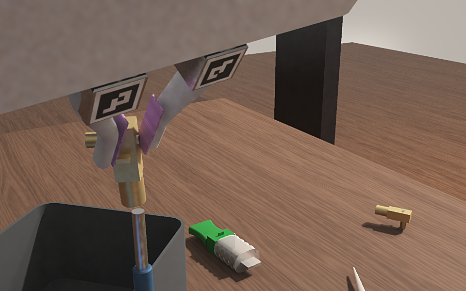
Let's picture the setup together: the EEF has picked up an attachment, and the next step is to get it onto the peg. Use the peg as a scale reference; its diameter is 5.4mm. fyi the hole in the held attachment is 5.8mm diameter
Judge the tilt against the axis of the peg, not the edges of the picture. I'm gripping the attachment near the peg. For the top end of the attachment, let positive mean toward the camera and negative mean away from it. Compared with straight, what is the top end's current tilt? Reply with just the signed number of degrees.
7.5
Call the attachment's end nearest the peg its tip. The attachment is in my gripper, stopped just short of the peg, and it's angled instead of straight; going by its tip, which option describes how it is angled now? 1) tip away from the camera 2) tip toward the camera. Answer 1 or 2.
1
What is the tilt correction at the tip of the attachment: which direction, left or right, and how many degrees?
Left, 3.5°
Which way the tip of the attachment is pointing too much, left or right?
It points too much to the right.
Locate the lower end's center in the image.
[133, 201]
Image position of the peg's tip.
[137, 211]
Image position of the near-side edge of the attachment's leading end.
[134, 208]
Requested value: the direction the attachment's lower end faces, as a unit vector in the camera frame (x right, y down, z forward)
[0.04, 0.88, 0.47]
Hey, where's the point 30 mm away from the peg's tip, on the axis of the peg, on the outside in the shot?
[132, 144]
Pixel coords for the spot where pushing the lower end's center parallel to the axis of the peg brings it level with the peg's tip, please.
[134, 212]
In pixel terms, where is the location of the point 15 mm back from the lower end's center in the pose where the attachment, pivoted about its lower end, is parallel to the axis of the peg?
[131, 167]
